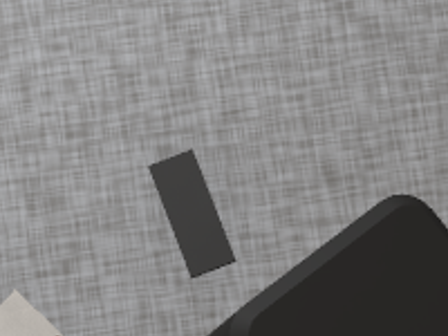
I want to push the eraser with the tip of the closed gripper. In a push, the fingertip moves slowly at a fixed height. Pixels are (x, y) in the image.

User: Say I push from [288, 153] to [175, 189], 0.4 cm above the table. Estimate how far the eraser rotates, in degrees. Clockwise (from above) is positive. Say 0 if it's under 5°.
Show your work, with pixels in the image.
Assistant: In the image, it goes mostly left.
The center of mass is at [192, 214].
The push's line passes above the center of mass.
Pushing left, above the center of mass, turns it counterclockwise.
Answer: -43
